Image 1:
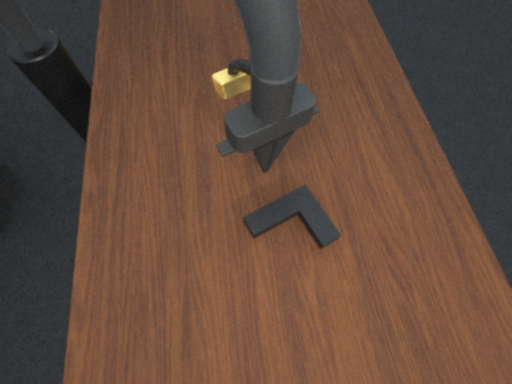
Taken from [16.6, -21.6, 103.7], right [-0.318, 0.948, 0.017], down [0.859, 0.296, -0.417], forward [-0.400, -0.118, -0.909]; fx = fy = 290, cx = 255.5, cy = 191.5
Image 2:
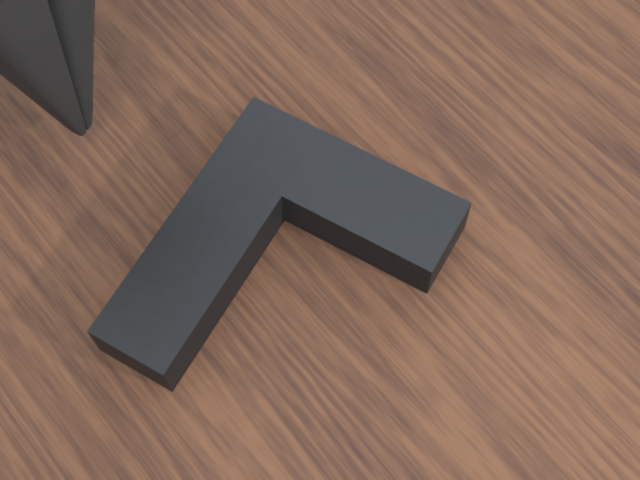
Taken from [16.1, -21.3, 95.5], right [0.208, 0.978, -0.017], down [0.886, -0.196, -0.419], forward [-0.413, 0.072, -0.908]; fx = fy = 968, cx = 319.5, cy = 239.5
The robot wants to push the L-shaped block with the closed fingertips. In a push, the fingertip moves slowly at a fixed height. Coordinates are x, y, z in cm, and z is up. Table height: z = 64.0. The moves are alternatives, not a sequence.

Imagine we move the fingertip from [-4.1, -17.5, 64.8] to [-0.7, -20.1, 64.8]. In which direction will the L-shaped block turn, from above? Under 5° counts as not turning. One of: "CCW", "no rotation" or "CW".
CCW

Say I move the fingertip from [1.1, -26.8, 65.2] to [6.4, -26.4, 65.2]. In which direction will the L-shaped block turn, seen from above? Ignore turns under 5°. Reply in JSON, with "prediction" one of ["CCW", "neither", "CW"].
{"prediction": "CCW"}

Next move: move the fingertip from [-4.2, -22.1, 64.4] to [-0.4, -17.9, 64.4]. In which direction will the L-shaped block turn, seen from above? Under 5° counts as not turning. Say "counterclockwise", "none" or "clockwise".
clockwise

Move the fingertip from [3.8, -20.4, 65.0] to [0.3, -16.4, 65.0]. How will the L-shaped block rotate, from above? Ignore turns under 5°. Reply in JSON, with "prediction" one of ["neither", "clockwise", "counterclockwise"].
{"prediction": "counterclockwise"}

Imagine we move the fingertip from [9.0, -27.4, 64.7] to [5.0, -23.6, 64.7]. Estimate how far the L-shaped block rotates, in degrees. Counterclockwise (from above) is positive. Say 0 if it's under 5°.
0

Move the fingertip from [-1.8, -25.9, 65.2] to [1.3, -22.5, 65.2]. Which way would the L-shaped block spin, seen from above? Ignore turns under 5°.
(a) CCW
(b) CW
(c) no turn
a

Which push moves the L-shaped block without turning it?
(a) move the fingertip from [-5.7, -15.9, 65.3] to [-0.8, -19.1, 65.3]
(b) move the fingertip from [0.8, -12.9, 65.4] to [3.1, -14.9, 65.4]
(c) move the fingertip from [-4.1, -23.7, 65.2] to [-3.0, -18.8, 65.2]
(a)
